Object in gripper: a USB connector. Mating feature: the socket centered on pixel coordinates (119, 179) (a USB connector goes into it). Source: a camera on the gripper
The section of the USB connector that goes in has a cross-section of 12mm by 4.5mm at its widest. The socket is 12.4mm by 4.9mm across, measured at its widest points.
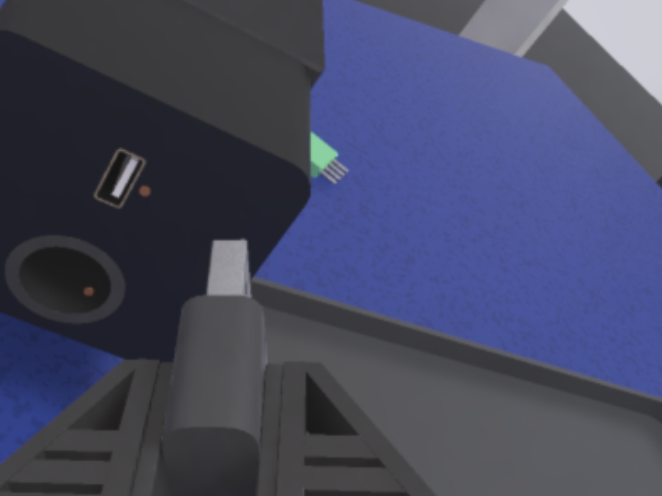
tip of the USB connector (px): (232, 271)
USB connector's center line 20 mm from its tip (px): (221, 395)
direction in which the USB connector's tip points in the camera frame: [0.02, -0.60, 0.80]
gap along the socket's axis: 38 mm
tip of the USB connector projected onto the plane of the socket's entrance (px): (250, 124)
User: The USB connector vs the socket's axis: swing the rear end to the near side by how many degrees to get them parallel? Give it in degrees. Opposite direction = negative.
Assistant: +1.6
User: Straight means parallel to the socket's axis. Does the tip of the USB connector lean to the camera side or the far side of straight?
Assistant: It leans to the camera side, by 1.6°.
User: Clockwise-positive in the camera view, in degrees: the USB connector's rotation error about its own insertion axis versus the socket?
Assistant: -30.5°
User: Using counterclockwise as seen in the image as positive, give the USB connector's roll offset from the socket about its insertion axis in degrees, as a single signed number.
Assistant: 30.5
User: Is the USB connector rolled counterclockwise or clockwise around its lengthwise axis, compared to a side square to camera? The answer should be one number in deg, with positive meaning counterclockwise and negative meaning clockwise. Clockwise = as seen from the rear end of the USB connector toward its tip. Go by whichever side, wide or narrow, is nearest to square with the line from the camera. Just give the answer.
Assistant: +7.5
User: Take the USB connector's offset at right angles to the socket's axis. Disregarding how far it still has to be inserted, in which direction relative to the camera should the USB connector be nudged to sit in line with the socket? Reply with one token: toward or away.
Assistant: away
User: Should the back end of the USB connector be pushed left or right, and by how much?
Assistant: Left, 1.5°
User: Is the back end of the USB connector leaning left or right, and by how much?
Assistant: Right, 1.5°
